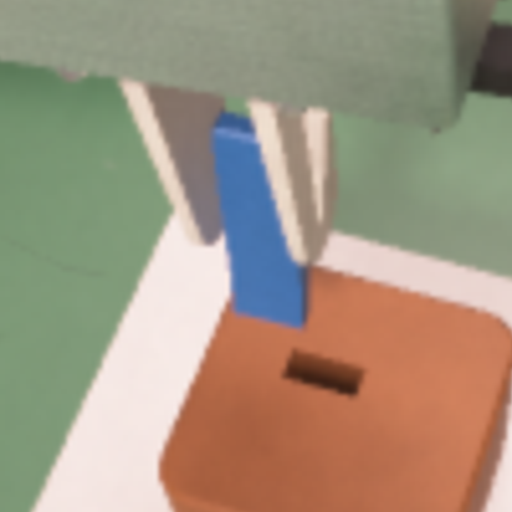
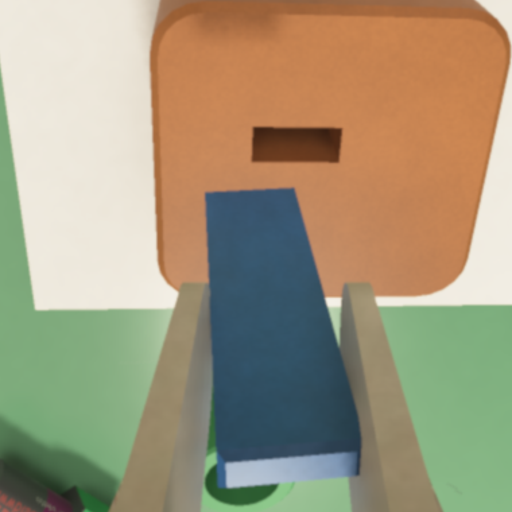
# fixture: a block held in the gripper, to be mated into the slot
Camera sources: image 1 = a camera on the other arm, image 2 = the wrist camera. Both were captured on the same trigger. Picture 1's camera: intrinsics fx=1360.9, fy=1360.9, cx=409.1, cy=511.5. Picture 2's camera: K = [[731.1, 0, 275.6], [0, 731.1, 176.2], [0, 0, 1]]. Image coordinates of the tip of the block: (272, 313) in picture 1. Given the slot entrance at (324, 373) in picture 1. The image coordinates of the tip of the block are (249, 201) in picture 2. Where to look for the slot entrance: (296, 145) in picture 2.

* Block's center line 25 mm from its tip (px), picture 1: (266, 237)
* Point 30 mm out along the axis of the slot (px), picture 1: (315, 296)
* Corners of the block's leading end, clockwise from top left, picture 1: (245, 299), (305, 314), (300, 327), (240, 313)
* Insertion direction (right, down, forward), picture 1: [0.00, 0.40, 0.91]
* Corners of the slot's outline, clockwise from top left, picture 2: (252, 126), (342, 127), (339, 162), (251, 162)
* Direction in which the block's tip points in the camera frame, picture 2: [-0.11, -0.45, 0.89]
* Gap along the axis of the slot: 0.0197 m
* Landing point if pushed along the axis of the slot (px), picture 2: (244, 146)
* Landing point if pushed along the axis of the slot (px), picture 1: (280, 362)
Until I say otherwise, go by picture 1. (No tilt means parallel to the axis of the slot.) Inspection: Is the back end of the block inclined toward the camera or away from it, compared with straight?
The back end is inclined 2° away from the camera.
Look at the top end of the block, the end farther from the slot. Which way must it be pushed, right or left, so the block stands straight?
Left
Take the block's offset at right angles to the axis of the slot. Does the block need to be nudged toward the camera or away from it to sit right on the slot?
Toward it
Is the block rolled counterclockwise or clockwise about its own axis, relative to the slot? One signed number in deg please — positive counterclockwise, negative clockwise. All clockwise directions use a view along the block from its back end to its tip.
3
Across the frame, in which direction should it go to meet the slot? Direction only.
right
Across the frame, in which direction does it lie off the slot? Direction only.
left
